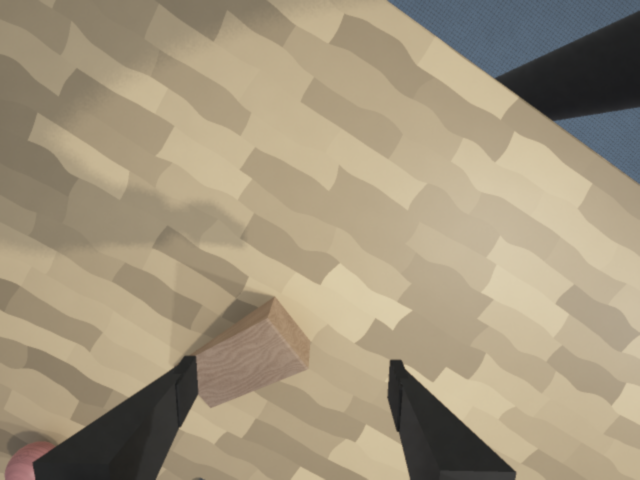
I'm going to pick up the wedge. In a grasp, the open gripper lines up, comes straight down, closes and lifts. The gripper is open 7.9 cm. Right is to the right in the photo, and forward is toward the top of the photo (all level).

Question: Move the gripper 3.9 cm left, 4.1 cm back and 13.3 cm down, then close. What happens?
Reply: It slips out as the fingers close.

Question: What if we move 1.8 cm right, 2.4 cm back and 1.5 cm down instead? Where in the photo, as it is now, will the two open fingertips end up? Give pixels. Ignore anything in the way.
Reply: (249, 401) and (418, 405)

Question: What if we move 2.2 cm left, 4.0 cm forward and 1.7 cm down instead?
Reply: (153, 270) and (334, 273)

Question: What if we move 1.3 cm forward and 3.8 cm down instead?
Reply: (221, 309) and (376, 312)

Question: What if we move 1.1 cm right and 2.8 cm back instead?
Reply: (228, 433) and (411, 437)

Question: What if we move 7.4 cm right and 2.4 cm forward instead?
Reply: (377, 322) and (574, 326)

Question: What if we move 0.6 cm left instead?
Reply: (183, 374) and (373, 378)

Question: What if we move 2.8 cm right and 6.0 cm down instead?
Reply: (281, 315) and (418, 317)

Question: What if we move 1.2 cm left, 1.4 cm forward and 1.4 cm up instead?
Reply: (149, 363) and (363, 368)
